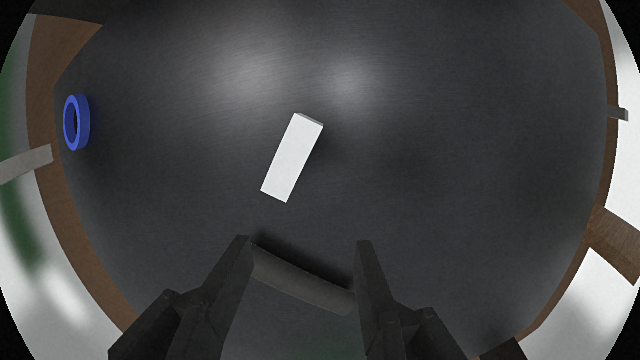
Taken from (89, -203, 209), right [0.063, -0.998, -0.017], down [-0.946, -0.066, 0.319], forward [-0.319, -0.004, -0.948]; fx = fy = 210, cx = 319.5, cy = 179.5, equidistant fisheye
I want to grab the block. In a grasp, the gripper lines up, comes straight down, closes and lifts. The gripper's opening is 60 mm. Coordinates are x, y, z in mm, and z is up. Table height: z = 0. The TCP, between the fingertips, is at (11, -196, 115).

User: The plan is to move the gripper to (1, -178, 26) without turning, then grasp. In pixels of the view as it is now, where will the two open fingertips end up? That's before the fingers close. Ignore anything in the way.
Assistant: (262, 202) and (323, 205)

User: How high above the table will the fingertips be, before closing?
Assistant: 26 mm

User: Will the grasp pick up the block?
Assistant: No

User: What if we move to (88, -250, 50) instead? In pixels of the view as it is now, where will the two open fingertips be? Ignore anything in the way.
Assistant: (346, 116) and (419, 122)

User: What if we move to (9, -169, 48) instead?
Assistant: (245, 204) and (312, 207)
